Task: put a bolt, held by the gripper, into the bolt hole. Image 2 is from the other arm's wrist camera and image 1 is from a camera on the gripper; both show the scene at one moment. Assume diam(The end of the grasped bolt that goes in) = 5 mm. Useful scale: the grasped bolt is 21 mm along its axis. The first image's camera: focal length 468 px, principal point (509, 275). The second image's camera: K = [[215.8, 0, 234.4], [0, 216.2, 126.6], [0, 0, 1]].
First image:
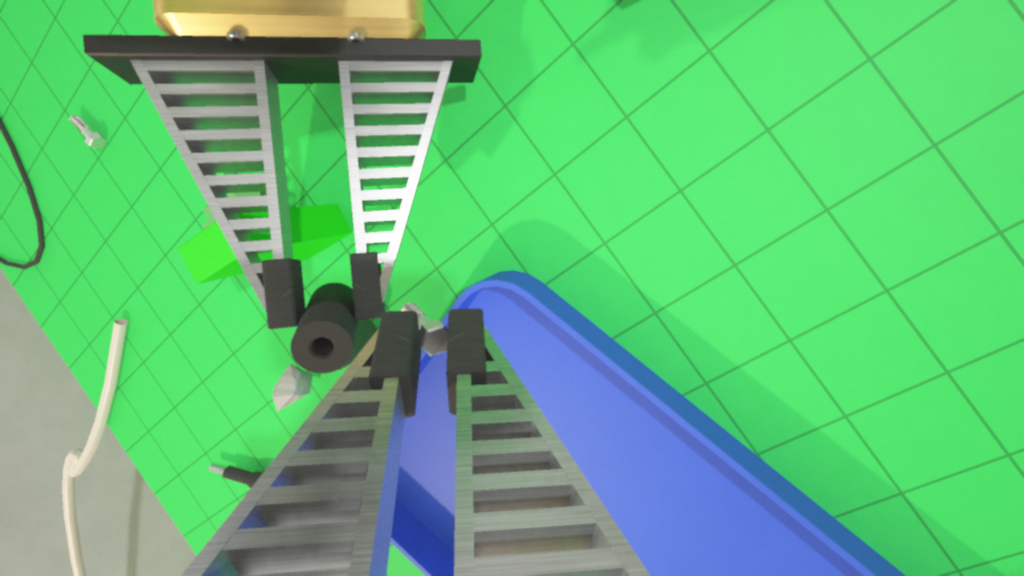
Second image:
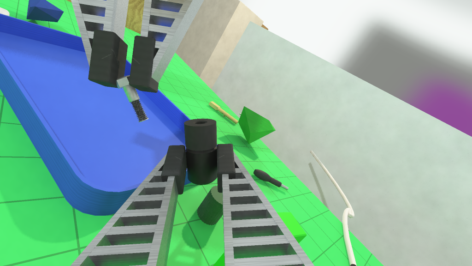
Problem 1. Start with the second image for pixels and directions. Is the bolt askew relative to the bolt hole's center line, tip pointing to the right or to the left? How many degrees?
17° right
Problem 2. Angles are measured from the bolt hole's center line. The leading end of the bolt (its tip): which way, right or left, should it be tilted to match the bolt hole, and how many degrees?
Left, 17°
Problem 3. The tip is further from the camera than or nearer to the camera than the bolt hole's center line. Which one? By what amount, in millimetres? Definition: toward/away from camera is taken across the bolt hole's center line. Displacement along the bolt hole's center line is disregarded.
5.4 mm nearer
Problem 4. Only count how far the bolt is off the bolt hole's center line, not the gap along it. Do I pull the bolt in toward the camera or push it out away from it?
Push it out away from the camera, 5.4 mm.
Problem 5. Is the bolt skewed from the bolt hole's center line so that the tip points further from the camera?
No
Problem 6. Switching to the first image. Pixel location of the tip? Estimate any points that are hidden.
(408, 309)
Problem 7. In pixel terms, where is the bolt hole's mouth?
(322, 347)
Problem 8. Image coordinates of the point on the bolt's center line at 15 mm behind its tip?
(428, 331)
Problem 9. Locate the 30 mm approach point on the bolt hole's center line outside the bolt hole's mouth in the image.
(303, 408)
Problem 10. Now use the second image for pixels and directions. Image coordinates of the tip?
(143, 120)
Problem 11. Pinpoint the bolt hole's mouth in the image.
(200, 122)
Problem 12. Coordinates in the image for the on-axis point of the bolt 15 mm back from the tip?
(130, 90)
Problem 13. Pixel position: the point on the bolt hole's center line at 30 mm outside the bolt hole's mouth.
(197, 63)
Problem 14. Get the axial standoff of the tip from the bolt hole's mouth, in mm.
4.1
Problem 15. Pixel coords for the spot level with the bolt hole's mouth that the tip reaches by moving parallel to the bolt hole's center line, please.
(144, 128)
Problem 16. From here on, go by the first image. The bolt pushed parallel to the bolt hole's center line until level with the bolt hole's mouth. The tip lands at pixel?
(408, 304)
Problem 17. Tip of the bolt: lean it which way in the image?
Right
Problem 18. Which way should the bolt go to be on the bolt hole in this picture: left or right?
left
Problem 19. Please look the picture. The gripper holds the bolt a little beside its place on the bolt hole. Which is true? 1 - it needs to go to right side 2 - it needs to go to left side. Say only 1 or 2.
2
